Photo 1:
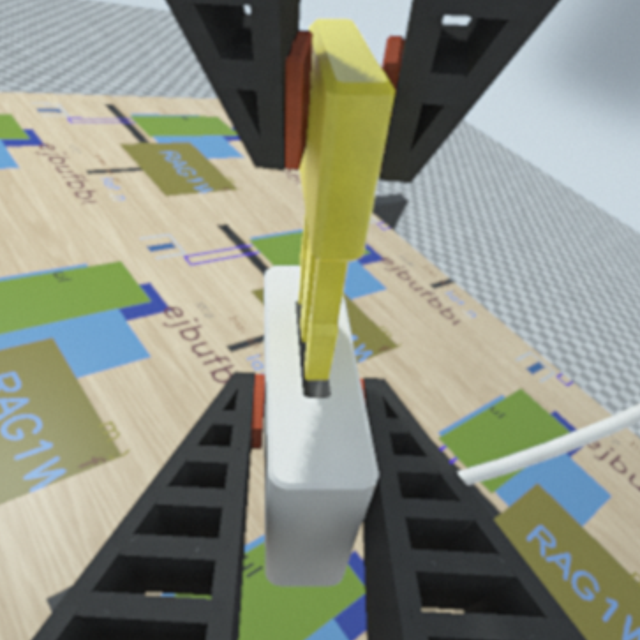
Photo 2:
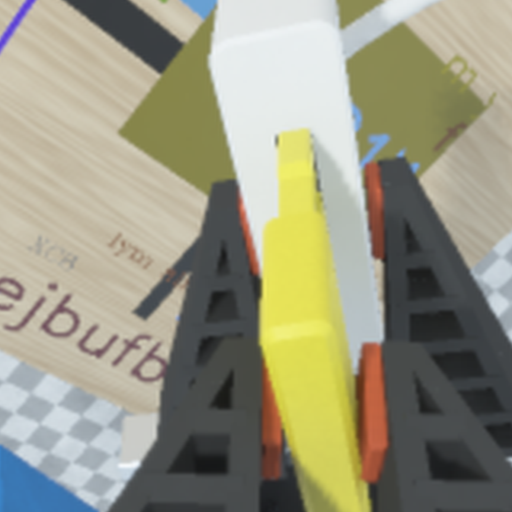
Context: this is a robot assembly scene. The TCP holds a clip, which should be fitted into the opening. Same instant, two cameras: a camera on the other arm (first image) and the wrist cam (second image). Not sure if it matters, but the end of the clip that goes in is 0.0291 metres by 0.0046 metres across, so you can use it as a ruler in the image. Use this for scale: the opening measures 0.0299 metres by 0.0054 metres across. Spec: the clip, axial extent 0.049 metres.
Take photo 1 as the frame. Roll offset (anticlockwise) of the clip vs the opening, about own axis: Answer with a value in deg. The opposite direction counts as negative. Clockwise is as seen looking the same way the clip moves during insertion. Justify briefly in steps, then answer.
Across its leading end, its midline runs from [301, 334] to [323, 334]
Matched to the opening, that would run from [301, 334] to [323, 334]
So it's rolled about 0°
Answer: 0
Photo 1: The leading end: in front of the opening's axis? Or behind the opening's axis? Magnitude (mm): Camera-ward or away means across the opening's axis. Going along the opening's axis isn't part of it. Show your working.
Photo 1: leading end at [312, 334], opening at [311, 344]
Photo 2: leading end at [308, 208], opening at [308, 220]
Let g be the gap along the axis, d the offset away from photo 1's camera, and s the offset to the right in photo 1
s ≈ 0.0 mm
In photo 1 it looks 2.0 mm out along the axis: 0.75 g + 0.66 d = 2.0
In photo 2 it looks -1.7 mm out along the axis: 0.53 g - 0.85 d + 0.02 s = -1.7
Solving: g = 0.6 mm, d = 2.4 mm
Answer: behind, 2.4 mm
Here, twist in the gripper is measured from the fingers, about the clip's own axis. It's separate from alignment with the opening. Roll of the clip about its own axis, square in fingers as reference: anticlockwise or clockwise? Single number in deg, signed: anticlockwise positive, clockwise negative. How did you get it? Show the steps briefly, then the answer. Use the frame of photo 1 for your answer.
Across its leading end, its midline runs from [301, 334] to [323, 334]
Square in the fingers, that would run from [301, 332] to [323, 336]
So it's rolled about 13° anticlockwise
Answer: 13
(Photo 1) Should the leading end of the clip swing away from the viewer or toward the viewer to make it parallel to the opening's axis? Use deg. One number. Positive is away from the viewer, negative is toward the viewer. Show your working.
If it were straight, the clip would be seen about 50° from end-on
It's seen about 50° from end-on
Its tail end leans 50 - 50 = 0°
Answer: 0
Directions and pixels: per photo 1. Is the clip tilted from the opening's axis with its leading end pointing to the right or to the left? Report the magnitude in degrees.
0°
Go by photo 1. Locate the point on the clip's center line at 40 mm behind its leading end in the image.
[337, 121]
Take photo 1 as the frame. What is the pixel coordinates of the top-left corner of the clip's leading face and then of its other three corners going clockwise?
[297, 296], [318, 296], [329, 379], [305, 379]
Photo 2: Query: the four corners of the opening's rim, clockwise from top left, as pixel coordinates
[273, 135], [310, 128], [339, 293], [307, 298]
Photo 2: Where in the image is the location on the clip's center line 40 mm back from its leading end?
[318, 387]
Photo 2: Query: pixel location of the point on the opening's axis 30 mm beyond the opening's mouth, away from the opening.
[314, 345]
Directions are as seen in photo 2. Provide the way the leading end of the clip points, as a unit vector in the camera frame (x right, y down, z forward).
[0.02, -0.69, 0.72]
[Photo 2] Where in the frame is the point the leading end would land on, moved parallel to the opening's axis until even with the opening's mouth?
[308, 206]
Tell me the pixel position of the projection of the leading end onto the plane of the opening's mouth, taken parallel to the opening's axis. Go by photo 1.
[312, 336]
